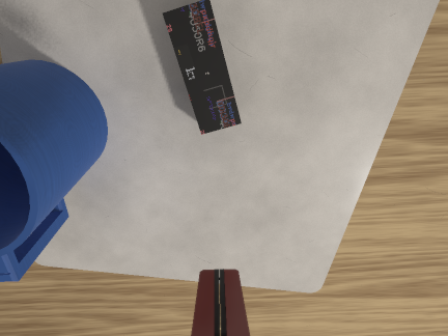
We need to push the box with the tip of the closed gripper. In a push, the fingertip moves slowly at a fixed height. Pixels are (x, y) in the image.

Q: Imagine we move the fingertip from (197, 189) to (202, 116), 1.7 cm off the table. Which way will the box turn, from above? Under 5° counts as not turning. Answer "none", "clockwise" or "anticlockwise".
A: none
